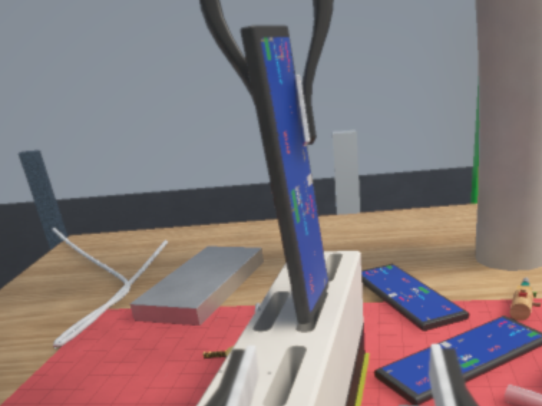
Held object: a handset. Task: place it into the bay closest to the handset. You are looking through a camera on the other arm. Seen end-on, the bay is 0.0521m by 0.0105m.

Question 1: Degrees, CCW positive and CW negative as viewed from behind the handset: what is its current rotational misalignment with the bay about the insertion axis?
-4°
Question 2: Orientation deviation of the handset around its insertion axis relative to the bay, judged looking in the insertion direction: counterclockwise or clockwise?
clockwise
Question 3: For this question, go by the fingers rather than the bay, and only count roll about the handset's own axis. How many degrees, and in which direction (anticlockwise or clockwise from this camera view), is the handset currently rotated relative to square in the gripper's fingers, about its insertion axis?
27°, clockwise
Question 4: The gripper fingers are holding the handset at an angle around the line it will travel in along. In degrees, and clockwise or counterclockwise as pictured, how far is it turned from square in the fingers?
27 degrees, clockwise
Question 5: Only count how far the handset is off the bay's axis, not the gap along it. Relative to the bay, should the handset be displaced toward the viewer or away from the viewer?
Toward the viewer
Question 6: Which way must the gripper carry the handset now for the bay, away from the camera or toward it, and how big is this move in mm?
Toward the camera, 4 mm.
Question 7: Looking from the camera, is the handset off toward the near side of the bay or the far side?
Far side
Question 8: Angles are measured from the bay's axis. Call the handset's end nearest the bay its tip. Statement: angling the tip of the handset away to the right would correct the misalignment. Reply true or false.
false
